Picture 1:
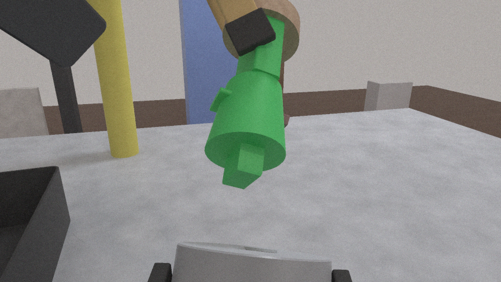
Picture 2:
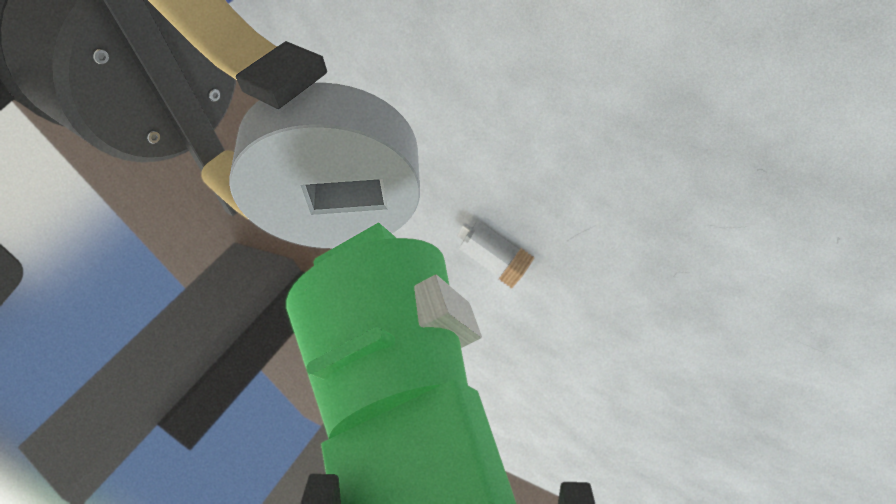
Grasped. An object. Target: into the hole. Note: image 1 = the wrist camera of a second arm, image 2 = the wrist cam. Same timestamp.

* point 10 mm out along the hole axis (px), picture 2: [344, 225]
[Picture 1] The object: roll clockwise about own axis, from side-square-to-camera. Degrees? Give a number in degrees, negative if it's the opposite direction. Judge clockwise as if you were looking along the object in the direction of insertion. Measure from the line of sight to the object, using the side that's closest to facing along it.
-17
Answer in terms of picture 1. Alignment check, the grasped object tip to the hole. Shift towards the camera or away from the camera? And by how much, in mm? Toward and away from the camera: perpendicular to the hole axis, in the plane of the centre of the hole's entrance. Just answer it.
towards, 6 mm
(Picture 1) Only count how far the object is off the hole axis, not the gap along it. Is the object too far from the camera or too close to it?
Too far from the camera, by 6 mm.
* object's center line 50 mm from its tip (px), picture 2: [407, 447]
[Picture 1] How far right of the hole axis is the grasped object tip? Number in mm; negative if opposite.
-9
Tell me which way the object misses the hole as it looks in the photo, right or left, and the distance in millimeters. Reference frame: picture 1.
Left, 9 millimeters
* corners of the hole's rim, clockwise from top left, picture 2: [304, 187], [379, 181], [384, 207], [313, 212]
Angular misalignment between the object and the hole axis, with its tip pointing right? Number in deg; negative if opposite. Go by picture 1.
-1
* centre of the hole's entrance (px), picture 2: [345, 197]
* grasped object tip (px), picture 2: [357, 248]
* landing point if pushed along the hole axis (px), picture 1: [233, 246]
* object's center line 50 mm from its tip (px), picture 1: [254, 81]
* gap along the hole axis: 25 mm
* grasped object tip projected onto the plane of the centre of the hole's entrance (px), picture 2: [359, 172]
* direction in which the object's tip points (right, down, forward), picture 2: [-0.29, -0.79, 0.55]
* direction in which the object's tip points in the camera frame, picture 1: [-0.12, 0.87, -0.47]
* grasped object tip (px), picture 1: [240, 180]
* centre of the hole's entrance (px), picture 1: [258, 249]
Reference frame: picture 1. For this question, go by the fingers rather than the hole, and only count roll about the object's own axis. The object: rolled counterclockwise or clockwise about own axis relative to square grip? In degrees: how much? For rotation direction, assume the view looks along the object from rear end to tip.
counterclockwise, 27 degrees
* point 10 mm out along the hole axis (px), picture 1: [261, 221]
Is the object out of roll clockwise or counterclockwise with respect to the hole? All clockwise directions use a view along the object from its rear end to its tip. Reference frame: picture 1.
counterclockwise
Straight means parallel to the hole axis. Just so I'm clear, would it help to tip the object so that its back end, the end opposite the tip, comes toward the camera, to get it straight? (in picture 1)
Yes
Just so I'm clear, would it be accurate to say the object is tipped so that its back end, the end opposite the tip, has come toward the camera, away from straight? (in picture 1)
No
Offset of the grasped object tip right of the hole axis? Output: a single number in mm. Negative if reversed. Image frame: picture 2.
3
